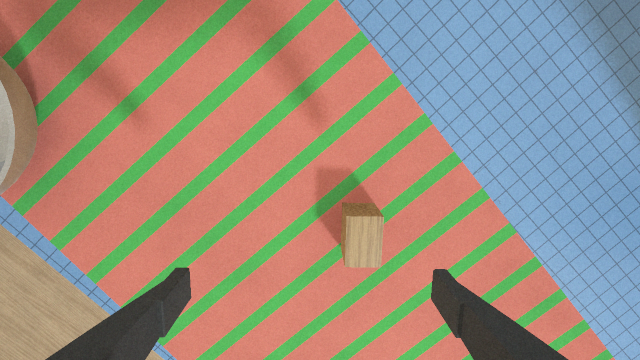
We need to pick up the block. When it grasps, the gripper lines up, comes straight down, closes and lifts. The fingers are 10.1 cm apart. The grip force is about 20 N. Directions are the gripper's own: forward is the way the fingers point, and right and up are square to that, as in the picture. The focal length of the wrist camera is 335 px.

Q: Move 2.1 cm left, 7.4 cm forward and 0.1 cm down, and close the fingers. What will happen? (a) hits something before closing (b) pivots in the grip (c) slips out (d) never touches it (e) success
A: a

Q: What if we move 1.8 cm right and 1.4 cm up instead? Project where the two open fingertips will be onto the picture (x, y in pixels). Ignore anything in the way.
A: [232, 252] and [476, 254]

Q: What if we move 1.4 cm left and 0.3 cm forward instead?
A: [160, 279] and [397, 280]

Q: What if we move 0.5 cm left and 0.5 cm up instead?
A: [177, 271] and [420, 272]

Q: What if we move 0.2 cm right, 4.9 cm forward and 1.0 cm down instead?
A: [227, 256] and [404, 257]
